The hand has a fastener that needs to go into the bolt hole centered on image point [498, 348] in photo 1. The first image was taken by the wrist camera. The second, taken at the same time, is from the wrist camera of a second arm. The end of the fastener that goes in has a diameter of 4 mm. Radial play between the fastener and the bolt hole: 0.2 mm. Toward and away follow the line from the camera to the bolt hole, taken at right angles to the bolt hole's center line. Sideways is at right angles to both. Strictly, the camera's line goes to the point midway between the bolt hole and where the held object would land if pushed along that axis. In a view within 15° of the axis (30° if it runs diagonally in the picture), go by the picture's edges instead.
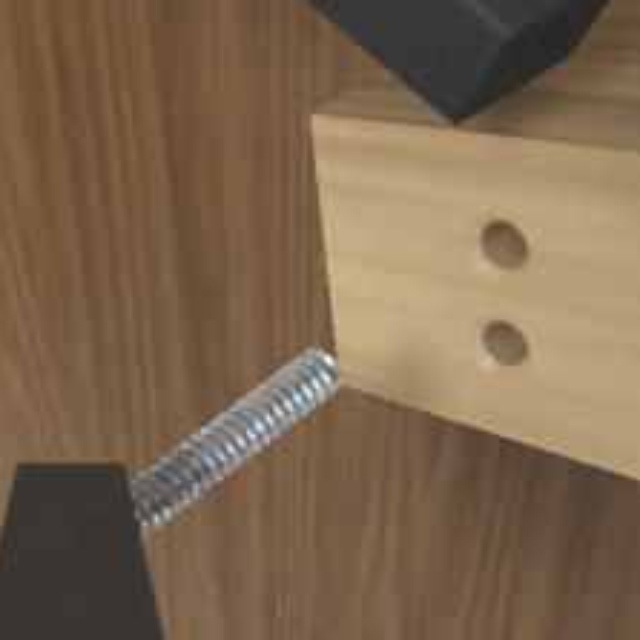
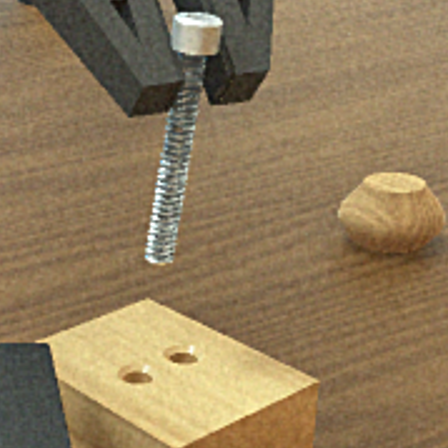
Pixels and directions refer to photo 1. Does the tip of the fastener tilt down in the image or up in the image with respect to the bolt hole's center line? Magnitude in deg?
Up, 0.7 deg
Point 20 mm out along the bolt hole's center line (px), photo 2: [187, 233]
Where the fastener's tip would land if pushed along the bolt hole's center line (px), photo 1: [471, 261]
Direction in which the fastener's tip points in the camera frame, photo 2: [-0.07, 0.88, 0.47]
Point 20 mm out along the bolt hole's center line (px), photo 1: [350, 466]
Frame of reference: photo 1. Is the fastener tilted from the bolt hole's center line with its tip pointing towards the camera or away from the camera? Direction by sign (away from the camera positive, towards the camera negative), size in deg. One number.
-7.5
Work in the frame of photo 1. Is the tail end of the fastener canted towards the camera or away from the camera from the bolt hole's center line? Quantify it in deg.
Away, 7.5 deg
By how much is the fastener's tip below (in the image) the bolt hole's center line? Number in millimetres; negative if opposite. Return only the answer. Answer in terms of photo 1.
-7
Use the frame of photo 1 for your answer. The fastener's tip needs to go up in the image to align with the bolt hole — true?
No
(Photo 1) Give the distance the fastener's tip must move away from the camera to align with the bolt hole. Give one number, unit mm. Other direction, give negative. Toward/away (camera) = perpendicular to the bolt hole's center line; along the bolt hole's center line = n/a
4
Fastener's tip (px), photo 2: [158, 259]
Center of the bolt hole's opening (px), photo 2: [183, 354]
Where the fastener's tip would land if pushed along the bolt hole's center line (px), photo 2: [156, 377]
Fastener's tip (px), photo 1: [324, 368]
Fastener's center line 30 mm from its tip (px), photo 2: [194, 45]
